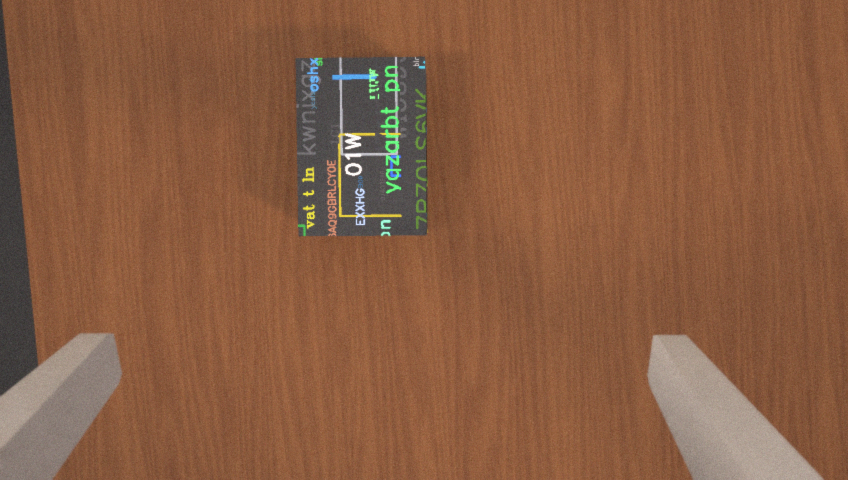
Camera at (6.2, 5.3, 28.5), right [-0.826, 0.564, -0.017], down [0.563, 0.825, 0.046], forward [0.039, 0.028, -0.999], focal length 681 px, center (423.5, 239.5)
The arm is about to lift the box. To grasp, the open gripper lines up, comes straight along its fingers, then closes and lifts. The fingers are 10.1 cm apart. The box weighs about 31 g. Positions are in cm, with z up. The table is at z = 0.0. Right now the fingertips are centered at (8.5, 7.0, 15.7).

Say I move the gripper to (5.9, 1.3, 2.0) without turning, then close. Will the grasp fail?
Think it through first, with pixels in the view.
Open fingertips: (252, 118) and (513, 117)
Their height above the table: 2.0 cm
Way in: clear.
The fingers overlap it by 2.6 cm from their tips.
Width at the pads: 4.5 cm
Once gripped, the pads press on it head-on.
Weight: about 31 g
Center of mass: (367, 152)
The pads can hold that.
Answer: No.

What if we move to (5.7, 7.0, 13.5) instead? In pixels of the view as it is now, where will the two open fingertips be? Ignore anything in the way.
(267, 262) and (724, 262)

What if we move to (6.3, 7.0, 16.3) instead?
(203, 291) and (766, 292)

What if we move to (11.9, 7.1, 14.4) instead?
(23, 430) and (499, 432)

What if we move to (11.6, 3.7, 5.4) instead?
(130, 260) and (424, 260)

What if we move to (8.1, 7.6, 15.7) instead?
(152, 364) and (685, 366)

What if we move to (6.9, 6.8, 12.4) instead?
(231, 277) and (657, 278)
